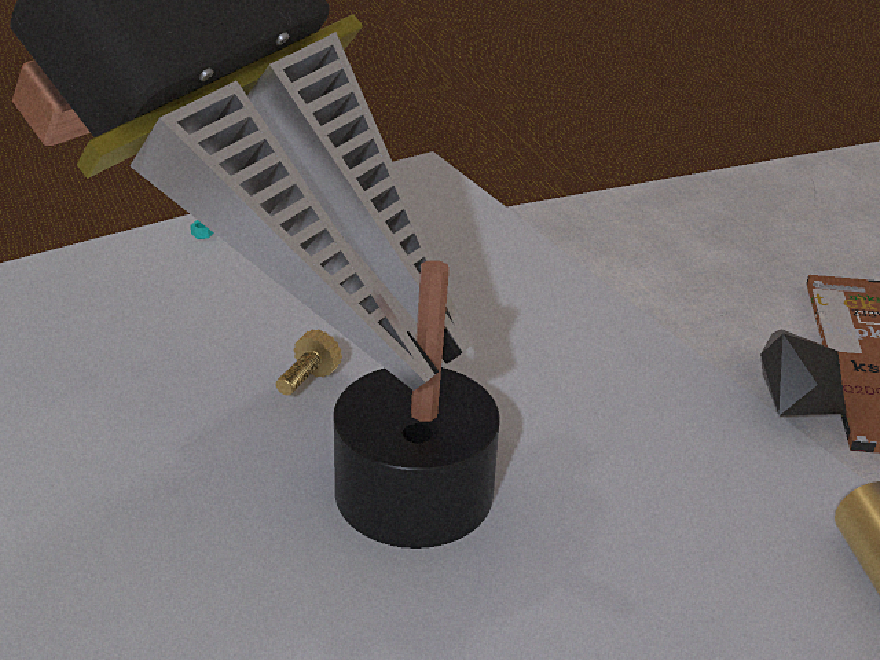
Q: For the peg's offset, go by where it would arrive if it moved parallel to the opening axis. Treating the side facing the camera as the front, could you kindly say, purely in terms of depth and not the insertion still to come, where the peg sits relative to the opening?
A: Behind it
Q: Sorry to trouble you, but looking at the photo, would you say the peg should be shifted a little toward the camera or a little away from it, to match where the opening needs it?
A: toward
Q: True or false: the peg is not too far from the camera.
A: False
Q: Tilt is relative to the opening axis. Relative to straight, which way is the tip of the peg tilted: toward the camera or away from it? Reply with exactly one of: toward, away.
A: toward
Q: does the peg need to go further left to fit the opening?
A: yes
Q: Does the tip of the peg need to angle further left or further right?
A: Further right
